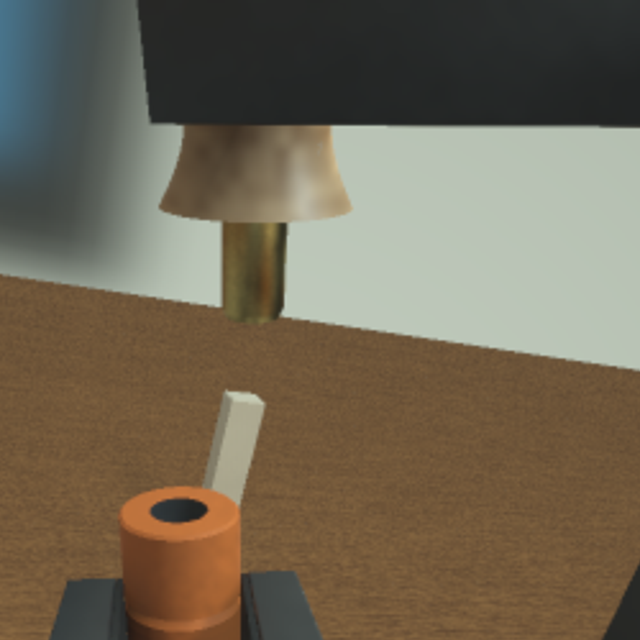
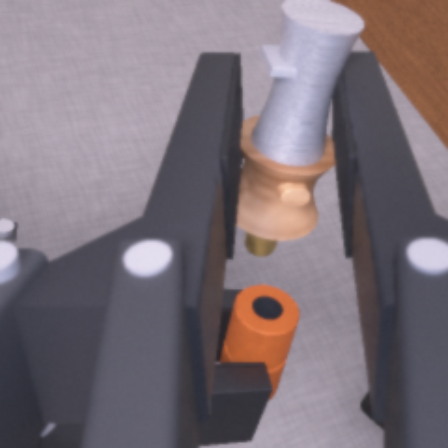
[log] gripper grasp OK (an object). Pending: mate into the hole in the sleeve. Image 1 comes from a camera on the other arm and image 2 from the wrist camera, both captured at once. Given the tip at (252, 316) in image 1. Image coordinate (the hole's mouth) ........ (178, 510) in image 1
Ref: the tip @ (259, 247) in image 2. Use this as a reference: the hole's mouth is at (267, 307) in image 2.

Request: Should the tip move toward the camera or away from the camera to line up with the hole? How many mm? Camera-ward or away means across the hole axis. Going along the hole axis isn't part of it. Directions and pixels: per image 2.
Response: away, 11 mm
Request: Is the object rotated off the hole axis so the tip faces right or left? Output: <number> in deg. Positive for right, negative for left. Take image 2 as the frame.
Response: -1
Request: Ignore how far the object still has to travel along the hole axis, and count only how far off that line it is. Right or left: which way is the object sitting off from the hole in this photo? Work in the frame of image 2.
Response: left
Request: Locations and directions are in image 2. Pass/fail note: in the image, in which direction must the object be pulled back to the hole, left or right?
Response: Right
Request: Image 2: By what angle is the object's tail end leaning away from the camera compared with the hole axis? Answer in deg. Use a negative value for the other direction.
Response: -1
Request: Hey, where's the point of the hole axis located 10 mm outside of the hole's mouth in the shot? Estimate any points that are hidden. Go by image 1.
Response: (175, 428)
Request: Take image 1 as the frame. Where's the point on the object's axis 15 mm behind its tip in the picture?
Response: (257, 143)
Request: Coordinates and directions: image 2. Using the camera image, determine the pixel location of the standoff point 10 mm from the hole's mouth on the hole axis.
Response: (277, 273)
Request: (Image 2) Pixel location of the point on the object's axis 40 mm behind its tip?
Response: (311, 57)
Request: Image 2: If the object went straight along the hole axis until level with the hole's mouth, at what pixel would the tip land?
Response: (235, 338)
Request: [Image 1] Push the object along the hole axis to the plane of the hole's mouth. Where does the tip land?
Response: (251, 541)
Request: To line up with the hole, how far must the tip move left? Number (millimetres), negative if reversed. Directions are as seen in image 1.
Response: 8
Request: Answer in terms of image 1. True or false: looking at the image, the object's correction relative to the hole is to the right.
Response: False
